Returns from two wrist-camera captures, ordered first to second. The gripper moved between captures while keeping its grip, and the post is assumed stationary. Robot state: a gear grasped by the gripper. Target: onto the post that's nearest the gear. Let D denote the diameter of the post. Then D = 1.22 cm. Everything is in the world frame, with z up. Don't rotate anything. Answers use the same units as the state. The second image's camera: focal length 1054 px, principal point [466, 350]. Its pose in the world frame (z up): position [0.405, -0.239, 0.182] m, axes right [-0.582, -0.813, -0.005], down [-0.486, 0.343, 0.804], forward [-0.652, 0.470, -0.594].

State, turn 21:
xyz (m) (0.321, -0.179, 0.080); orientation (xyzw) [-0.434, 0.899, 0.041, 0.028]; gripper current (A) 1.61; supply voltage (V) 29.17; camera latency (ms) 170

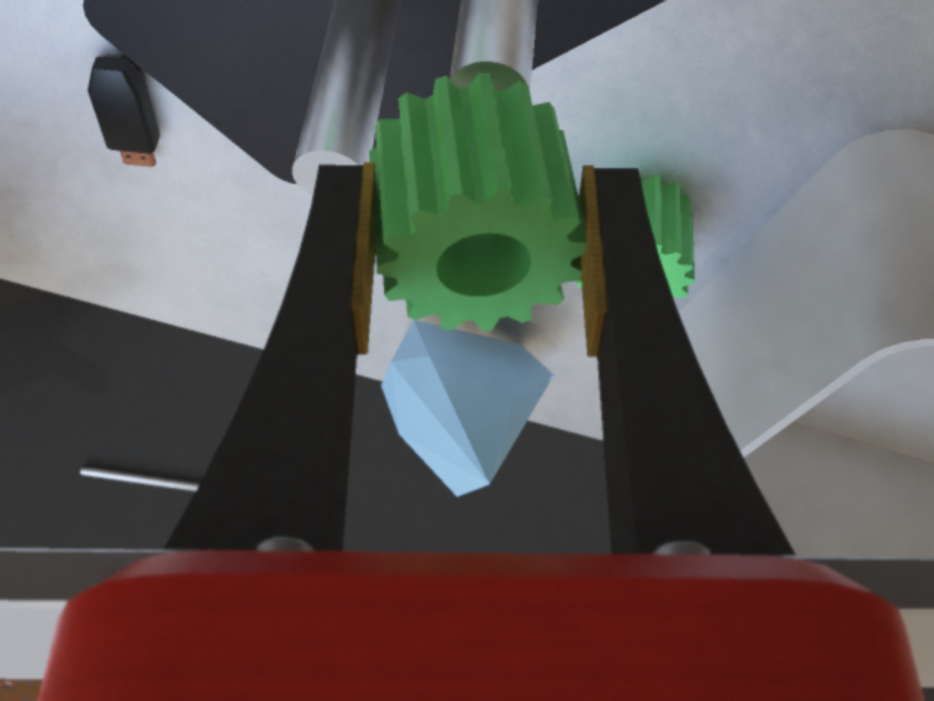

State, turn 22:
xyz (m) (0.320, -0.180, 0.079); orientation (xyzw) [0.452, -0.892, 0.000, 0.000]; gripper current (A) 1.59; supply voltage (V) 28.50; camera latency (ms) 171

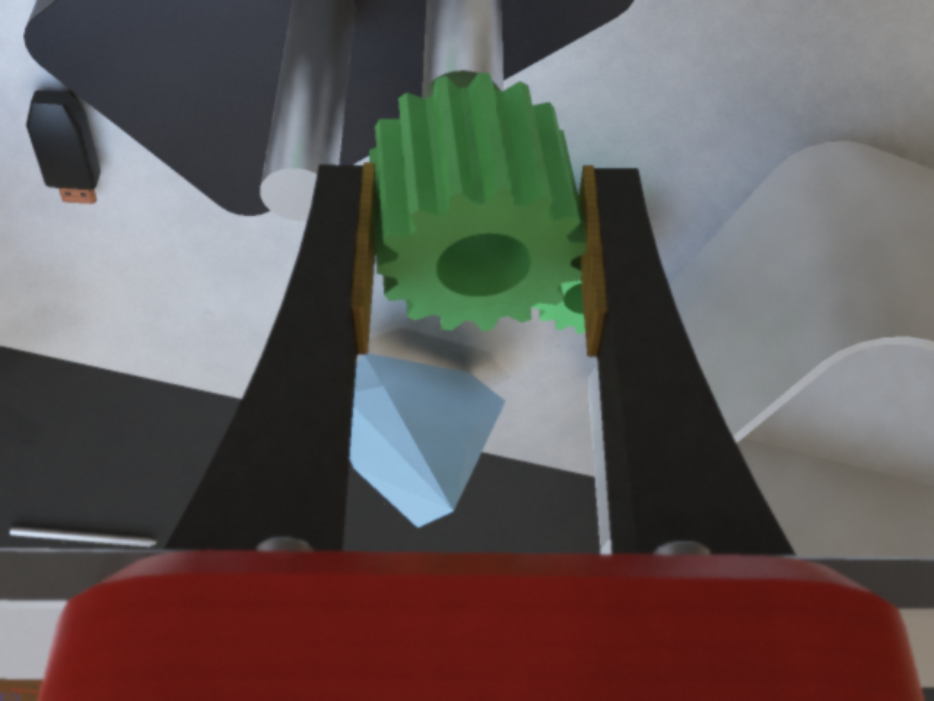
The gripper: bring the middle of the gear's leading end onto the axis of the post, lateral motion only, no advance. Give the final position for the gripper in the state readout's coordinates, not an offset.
(0.320, -0.179, 0.079)

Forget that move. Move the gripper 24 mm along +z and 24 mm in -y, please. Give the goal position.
(0.320, -0.204, 0.103)
